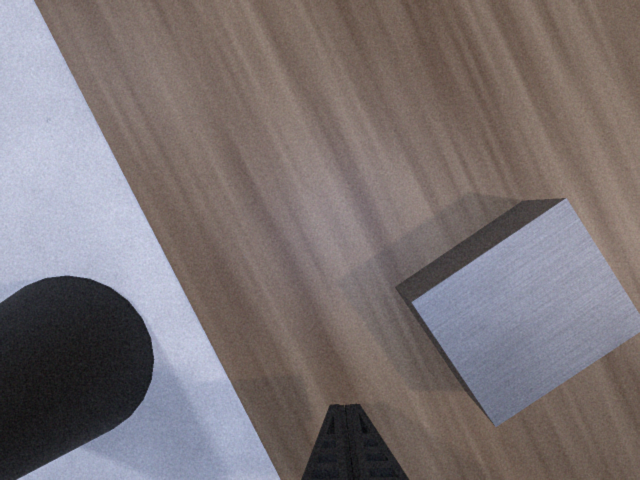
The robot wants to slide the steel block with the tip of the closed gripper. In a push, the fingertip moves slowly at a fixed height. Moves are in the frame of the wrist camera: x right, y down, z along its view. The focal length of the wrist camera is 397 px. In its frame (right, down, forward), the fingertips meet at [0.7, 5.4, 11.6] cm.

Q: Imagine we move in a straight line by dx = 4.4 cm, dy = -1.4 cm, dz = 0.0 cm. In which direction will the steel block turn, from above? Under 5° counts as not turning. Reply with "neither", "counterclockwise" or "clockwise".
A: counterclockwise

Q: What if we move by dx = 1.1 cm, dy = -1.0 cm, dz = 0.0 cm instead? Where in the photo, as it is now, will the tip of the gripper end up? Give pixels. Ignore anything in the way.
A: [382, 390]

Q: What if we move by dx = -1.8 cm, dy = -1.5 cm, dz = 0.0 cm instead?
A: [283, 372]
